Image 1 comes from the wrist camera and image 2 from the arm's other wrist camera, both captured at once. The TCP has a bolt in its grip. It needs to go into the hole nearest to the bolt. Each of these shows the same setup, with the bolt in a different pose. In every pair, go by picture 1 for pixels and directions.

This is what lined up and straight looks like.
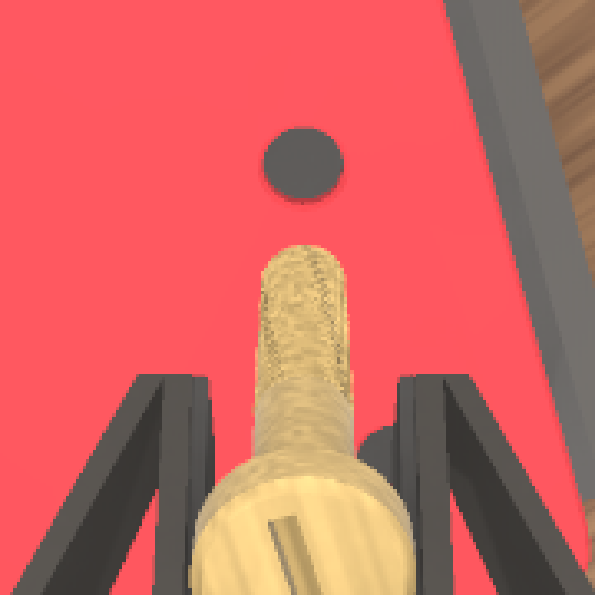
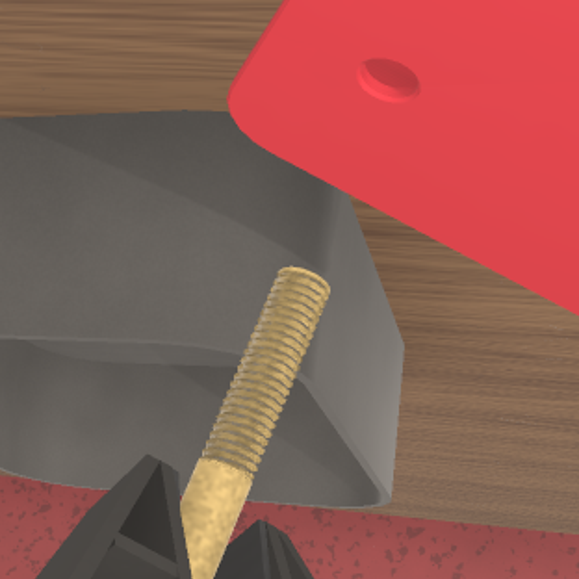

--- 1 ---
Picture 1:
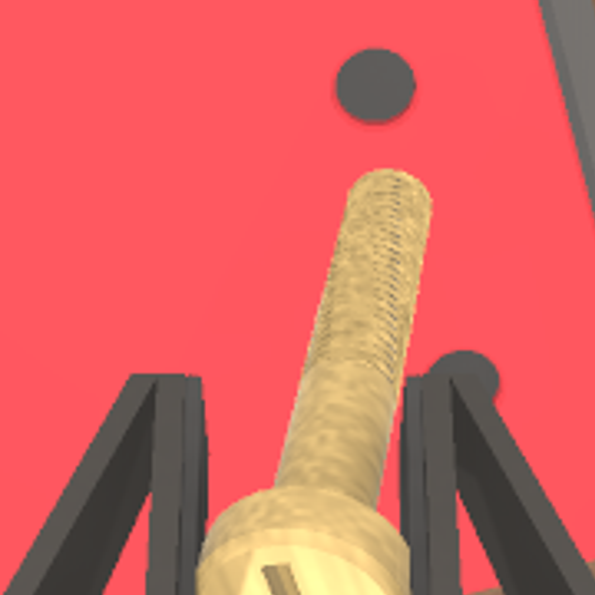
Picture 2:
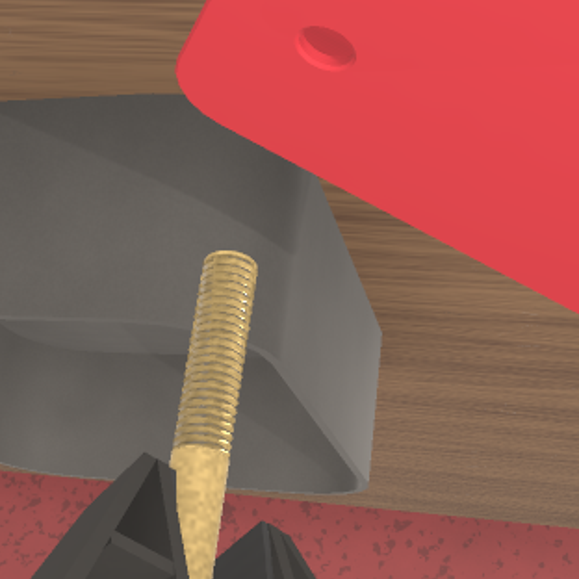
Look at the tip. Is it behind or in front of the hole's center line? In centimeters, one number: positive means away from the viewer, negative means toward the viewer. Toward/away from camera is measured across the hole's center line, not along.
0.00
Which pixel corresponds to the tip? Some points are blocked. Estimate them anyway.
(390, 204)
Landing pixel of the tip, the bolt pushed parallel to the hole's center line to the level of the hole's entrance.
(375, 88)

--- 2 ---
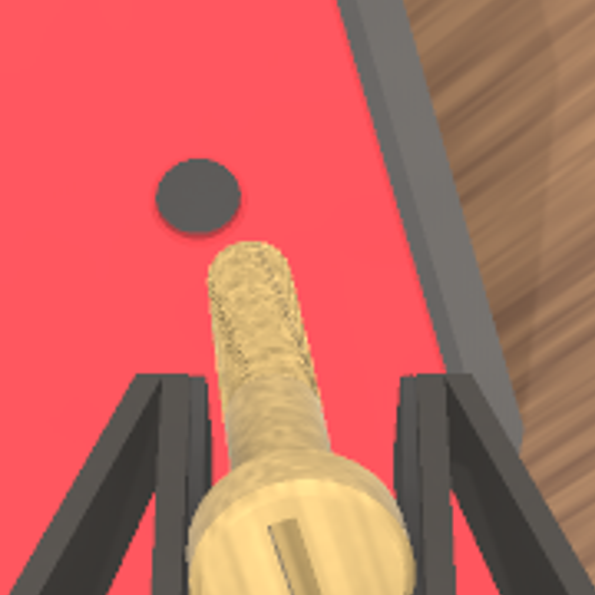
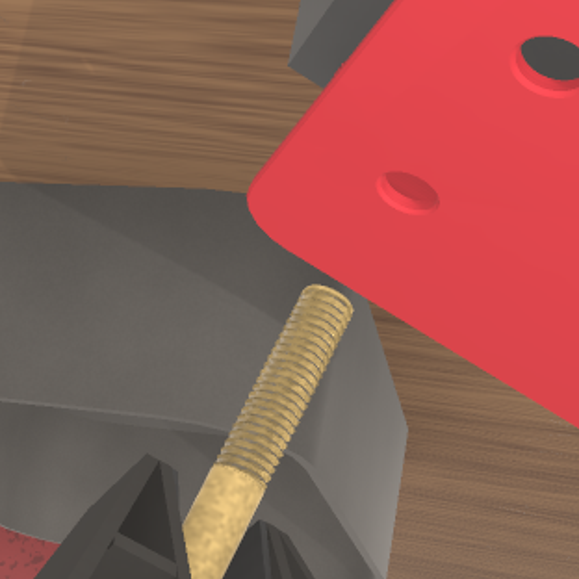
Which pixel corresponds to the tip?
(248, 278)
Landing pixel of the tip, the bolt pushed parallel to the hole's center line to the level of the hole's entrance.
(236, 199)

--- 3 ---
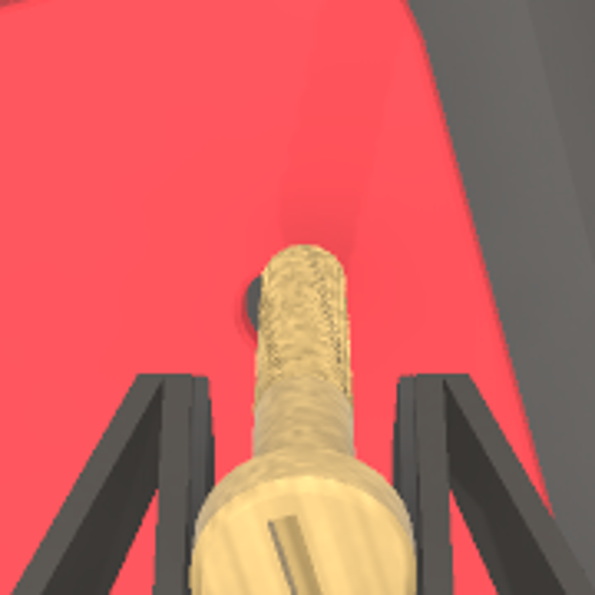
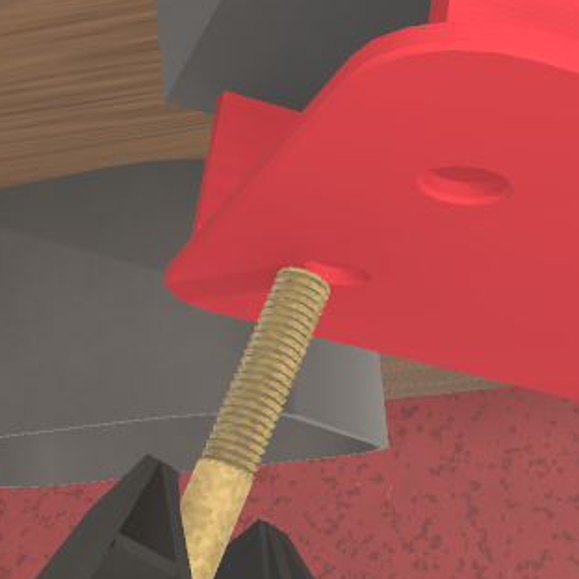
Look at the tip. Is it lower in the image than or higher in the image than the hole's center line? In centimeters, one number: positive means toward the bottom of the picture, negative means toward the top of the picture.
-0.29
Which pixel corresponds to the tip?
(303, 283)
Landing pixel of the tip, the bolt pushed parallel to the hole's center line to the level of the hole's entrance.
(306, 278)

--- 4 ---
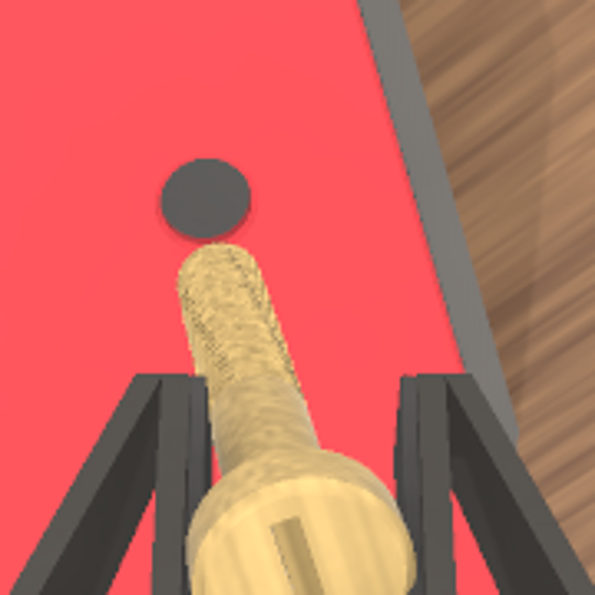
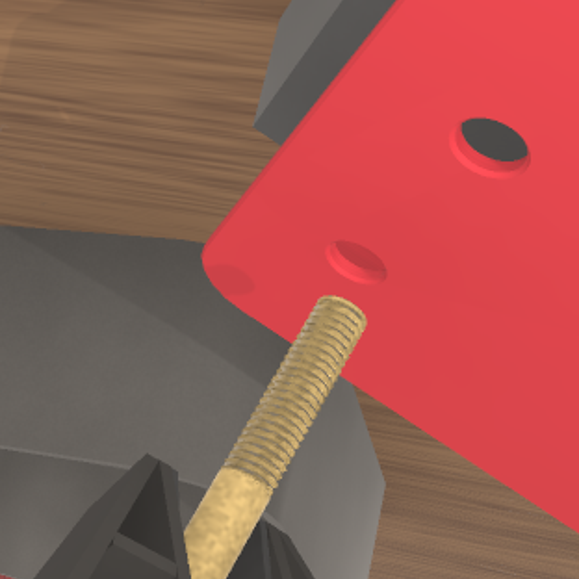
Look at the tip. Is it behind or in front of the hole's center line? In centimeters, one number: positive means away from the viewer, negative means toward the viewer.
+0.29
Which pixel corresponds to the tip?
(218, 280)
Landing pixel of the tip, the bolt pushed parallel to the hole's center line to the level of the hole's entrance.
(208, 241)

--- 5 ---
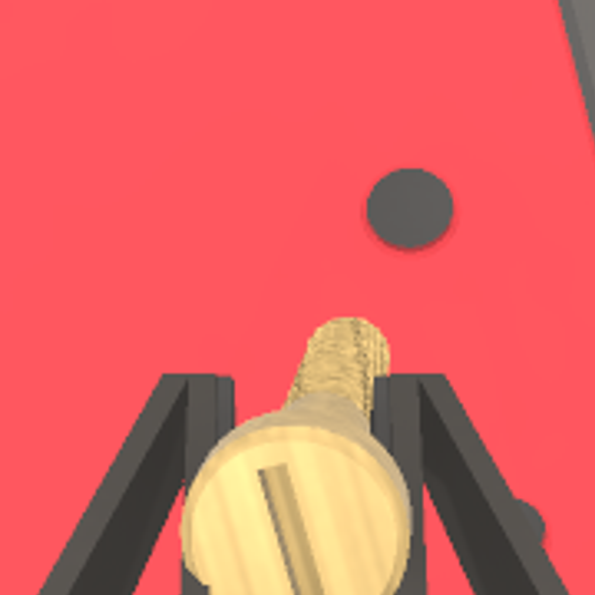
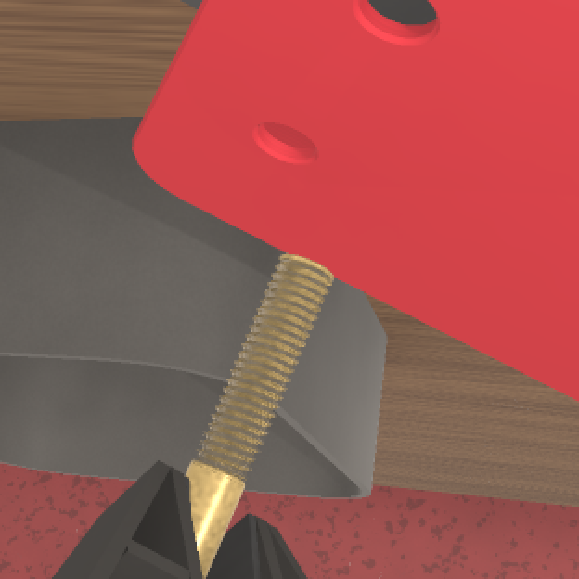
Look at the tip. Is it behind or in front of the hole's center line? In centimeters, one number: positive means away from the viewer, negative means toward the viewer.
+0.64
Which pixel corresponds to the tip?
(348, 357)
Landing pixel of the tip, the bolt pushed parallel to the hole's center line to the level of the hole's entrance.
(348, 295)
